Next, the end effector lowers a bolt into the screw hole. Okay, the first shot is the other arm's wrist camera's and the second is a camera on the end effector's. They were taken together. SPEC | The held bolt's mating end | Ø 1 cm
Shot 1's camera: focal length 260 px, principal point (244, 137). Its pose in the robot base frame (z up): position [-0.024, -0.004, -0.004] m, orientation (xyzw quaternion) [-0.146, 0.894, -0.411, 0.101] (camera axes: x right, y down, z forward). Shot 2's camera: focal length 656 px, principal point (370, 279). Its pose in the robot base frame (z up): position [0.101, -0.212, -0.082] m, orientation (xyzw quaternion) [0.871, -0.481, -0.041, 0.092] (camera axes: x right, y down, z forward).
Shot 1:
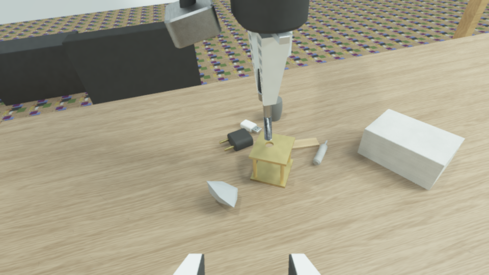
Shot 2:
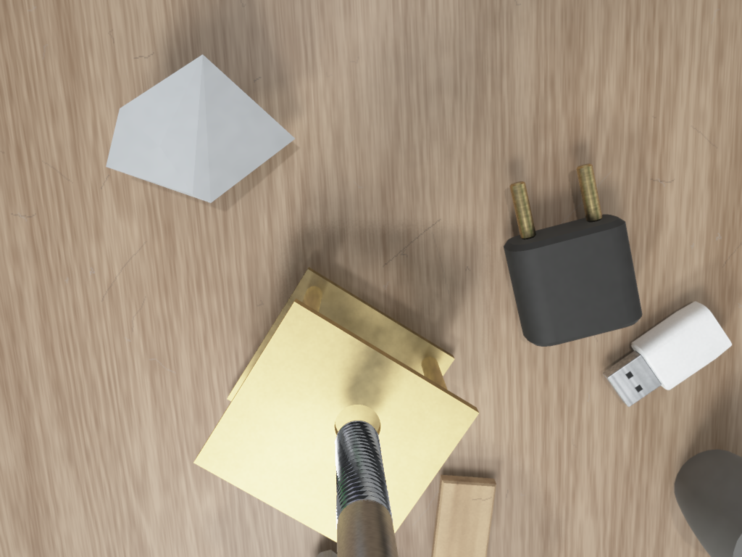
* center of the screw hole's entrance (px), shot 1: (269, 144)
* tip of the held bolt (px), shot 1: (268, 138)
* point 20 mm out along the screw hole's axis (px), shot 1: (269, 132)
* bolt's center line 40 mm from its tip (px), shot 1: (267, 111)
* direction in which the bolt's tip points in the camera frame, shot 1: [0.08, 0.79, 0.61]
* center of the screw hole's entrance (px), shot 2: (357, 426)
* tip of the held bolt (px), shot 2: (357, 439)
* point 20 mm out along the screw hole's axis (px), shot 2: (357, 466)
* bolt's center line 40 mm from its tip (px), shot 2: (366, 543)
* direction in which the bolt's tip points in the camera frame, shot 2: [-0.06, -0.19, 0.98]
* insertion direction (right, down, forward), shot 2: [-0.02, -0.20, 0.98]
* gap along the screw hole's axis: 10.4 mm
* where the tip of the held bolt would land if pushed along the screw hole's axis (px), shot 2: (357, 420)
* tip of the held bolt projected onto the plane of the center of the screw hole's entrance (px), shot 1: (268, 144)
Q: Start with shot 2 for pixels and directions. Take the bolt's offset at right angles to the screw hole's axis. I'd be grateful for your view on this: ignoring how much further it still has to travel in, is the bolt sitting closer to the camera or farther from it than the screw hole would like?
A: closer
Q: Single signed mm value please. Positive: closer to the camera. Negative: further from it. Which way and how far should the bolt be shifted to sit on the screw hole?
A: -1.5
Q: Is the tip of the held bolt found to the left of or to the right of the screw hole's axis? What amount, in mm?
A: left, 0.1 mm
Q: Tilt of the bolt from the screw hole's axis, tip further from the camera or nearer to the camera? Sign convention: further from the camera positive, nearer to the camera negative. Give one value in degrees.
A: 1
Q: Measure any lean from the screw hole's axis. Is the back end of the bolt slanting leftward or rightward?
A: It slants rightward.
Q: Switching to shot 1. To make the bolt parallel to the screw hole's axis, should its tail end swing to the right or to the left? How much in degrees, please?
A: right, 1 degree
